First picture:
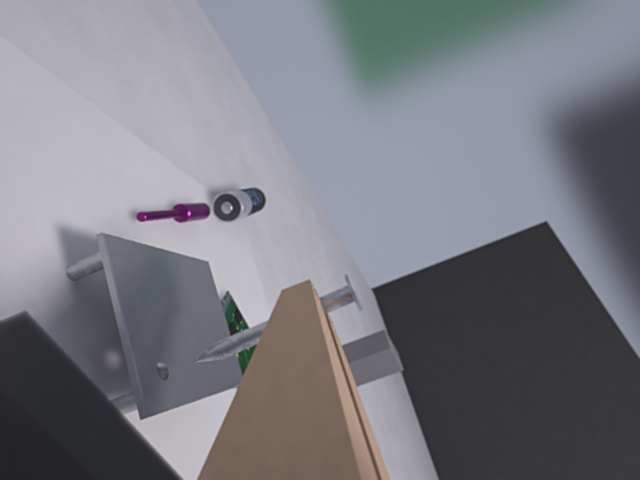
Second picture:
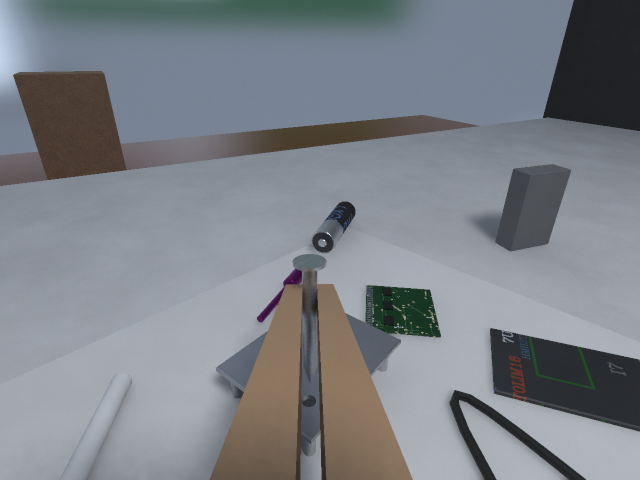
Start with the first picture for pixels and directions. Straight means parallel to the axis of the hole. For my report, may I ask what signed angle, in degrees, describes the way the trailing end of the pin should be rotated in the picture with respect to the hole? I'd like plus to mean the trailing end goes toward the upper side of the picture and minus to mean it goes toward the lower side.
-2°

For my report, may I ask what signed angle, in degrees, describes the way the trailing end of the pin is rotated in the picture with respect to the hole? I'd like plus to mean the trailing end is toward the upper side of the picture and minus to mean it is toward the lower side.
+2°

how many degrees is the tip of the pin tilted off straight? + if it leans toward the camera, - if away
+3°

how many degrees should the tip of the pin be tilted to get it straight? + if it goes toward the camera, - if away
-3°

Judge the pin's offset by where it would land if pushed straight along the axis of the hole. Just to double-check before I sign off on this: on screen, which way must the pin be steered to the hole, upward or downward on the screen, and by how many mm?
Upward, 0.7 mm

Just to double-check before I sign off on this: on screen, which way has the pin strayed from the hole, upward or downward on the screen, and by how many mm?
Downward, 0.7 mm
